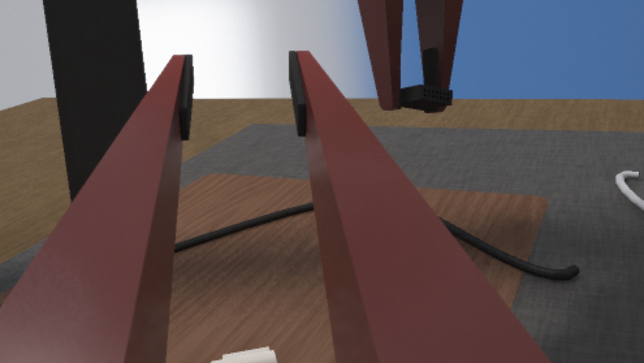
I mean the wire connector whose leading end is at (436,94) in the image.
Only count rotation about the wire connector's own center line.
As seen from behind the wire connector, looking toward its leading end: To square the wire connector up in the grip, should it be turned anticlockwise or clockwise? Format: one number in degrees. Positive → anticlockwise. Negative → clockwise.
-5
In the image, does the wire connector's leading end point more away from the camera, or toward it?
Toward
